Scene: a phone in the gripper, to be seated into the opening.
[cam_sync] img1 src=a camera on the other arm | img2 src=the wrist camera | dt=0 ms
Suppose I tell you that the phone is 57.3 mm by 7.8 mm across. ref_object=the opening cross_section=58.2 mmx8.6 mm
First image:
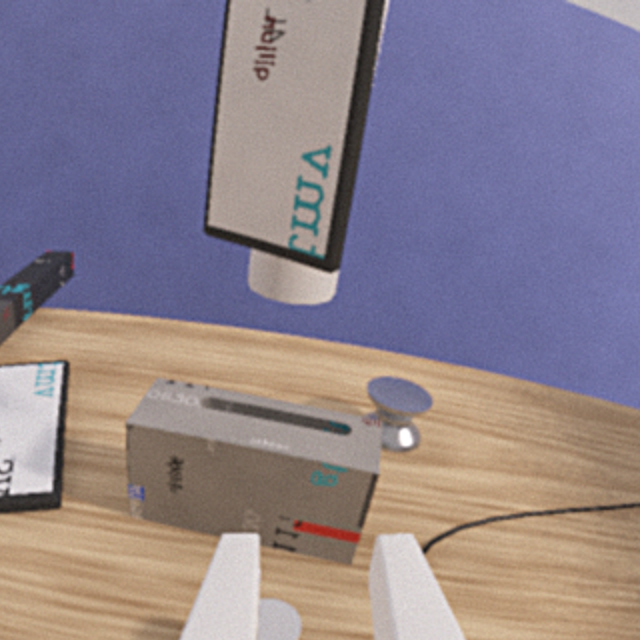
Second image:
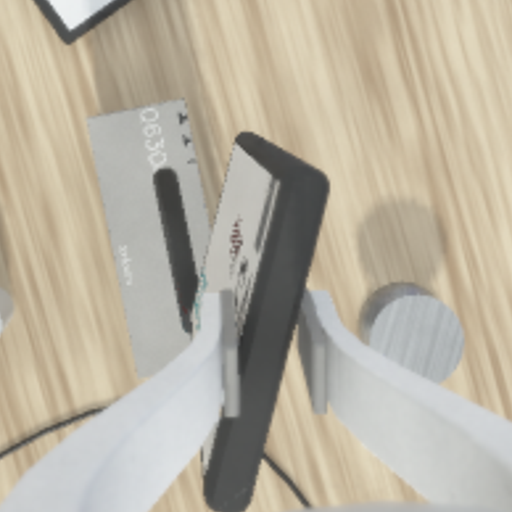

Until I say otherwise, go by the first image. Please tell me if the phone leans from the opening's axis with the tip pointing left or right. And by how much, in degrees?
0.5 degrees left

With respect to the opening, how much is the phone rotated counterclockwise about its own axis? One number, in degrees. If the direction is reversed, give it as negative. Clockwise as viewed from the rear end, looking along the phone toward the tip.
-25.4

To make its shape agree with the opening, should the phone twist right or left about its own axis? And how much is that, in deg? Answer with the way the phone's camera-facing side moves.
25.4 degrees right

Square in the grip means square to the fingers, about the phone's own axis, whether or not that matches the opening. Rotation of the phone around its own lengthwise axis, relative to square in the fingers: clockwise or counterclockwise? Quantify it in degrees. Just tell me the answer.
15.5 degrees clockwise

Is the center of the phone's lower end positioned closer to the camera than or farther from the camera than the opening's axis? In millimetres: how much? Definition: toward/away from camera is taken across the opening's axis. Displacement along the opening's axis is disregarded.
17.6 mm farther

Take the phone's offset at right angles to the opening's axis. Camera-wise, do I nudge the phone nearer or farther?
nearer

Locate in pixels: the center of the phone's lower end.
(267, 251)

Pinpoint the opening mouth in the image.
(275, 415)

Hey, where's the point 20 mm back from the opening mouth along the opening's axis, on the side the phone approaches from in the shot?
(282, 368)

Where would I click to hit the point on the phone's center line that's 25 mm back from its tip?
(276, 183)

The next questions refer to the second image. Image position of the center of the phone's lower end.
(225, 229)

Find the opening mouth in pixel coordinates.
(179, 251)

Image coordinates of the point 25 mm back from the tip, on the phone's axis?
(231, 243)

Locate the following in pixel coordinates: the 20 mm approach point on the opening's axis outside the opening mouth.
(179, 261)

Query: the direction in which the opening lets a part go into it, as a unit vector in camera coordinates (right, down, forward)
[-0.03, -0.01, 1.00]

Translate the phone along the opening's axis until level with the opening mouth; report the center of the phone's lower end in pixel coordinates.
(218, 205)

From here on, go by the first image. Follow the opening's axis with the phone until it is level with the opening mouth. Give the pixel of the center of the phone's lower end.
(251, 388)

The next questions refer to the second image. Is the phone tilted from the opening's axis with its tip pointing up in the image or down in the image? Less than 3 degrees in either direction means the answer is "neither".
neither

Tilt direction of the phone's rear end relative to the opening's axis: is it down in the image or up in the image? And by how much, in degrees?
0.3 degrees down

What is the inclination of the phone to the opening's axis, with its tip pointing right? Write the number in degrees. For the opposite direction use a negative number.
-0.7

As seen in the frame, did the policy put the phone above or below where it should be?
Above

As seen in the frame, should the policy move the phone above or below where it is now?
Below
